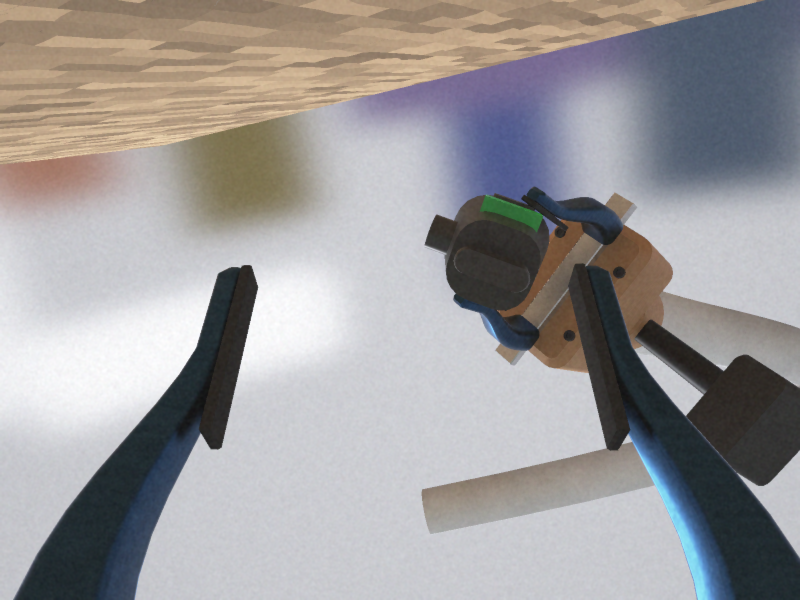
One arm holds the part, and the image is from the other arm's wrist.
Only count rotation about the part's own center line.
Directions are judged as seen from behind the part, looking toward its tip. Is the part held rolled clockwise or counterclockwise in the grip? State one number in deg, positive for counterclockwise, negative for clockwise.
-15
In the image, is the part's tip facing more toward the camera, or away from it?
Toward
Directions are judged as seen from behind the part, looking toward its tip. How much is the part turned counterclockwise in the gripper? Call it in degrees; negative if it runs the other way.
-15
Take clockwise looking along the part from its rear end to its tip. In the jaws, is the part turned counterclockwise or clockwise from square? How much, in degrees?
Clockwise, 15 deg
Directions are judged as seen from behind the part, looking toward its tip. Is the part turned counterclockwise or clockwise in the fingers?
Clockwise
